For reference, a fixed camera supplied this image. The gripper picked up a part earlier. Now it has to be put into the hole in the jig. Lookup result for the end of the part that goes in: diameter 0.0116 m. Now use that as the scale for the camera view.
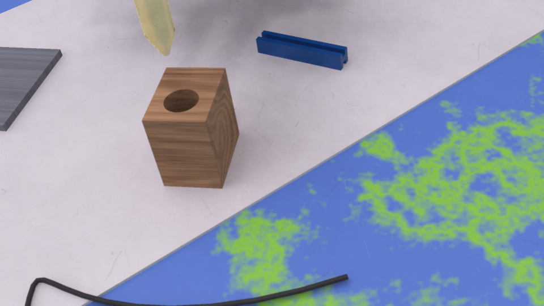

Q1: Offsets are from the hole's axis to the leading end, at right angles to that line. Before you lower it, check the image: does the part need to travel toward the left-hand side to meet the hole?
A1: No
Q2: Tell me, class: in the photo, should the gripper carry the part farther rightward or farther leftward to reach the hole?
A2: It should carry it farther rightward.
